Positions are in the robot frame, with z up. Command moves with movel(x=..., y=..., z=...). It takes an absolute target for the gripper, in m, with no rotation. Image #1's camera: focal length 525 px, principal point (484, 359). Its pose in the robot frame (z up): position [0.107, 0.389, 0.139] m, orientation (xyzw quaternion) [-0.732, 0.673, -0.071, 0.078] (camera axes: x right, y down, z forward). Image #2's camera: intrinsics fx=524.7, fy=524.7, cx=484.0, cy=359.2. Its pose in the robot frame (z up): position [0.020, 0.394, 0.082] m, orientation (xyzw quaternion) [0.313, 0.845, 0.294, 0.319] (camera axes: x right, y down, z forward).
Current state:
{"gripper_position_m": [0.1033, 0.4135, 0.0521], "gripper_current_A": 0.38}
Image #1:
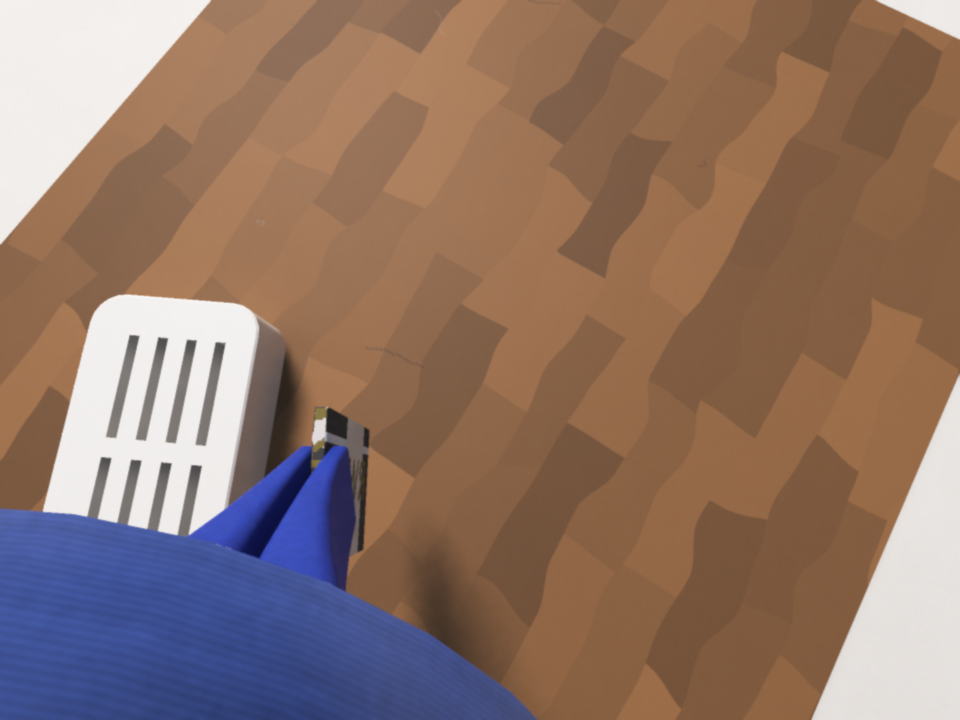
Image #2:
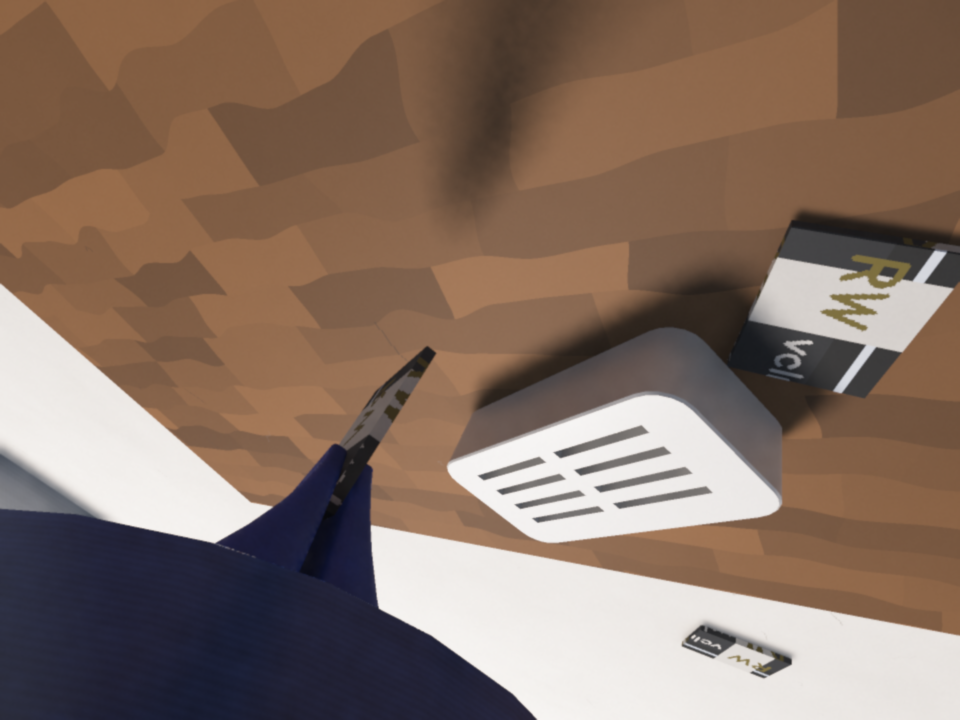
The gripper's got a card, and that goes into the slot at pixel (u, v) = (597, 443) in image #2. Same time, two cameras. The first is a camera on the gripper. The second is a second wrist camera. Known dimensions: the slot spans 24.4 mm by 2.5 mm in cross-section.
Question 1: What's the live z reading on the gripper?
0.0521
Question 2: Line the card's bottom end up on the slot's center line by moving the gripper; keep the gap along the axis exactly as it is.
movel(x=0.0925, y=0.4537, z=0.0521)
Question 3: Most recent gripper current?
0.38 A
